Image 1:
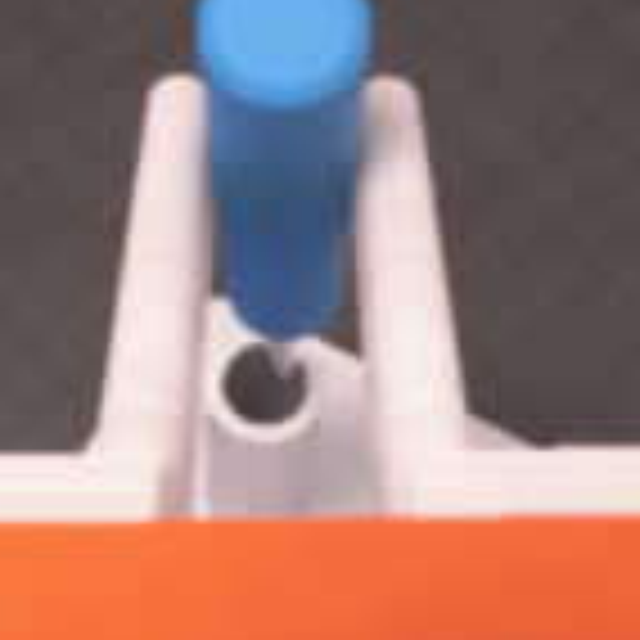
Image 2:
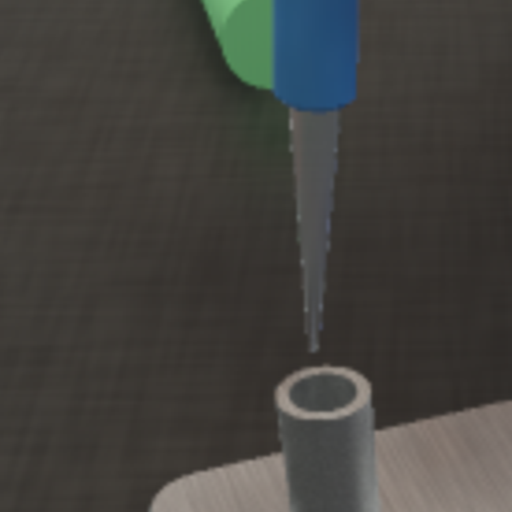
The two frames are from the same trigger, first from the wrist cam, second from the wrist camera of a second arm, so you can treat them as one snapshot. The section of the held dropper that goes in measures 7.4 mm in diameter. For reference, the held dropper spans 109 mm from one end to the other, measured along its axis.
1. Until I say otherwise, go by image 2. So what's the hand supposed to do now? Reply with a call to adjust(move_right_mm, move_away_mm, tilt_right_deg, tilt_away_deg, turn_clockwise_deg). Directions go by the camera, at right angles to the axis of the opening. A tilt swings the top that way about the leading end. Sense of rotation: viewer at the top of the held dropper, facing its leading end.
adjust(0.8, -2.0, -6, -2, 0)

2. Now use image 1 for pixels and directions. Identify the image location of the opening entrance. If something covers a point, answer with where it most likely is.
(265, 383)

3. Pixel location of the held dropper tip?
(284, 372)

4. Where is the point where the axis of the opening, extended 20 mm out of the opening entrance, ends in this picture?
(270, 329)

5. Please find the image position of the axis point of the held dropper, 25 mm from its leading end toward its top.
(284, 322)

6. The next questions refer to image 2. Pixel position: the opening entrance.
(323, 392)

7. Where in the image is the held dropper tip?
(313, 350)

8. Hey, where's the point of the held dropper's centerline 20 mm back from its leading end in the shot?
(313, 228)

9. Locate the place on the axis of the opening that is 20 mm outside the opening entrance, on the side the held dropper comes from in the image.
(311, 278)

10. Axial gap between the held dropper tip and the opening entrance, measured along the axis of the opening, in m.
0.0065 m

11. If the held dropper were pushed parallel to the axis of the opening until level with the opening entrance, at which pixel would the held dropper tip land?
(316, 385)

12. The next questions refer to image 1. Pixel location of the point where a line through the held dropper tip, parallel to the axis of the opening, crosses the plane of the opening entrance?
(282, 389)
